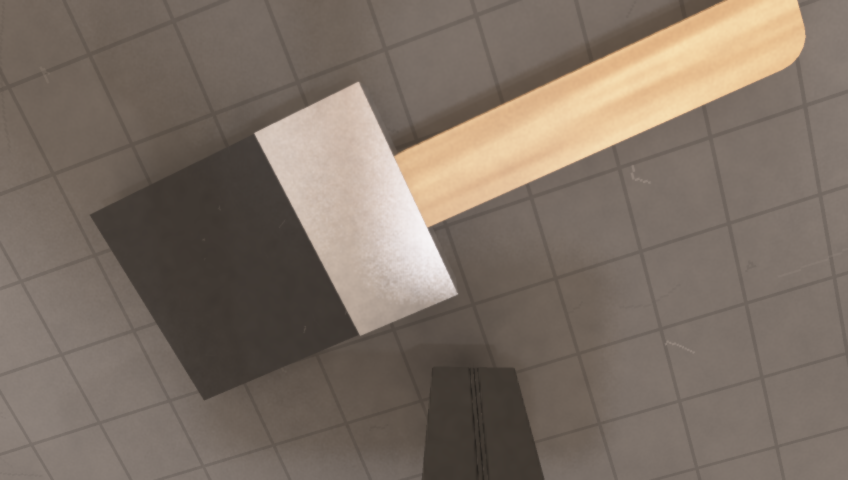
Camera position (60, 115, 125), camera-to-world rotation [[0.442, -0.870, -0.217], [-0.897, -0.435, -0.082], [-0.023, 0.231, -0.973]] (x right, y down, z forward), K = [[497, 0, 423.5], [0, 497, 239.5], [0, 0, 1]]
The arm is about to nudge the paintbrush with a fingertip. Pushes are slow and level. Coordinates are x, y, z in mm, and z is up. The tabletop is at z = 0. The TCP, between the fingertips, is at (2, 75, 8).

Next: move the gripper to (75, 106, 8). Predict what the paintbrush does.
It slides, and turns counterclockwise by about 30° (seen from above).

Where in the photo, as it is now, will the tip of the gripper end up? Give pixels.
(501, 77)

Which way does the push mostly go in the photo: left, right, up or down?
up

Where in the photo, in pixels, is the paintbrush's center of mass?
(384, 201)

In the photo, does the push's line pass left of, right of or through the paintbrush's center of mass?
Right of it
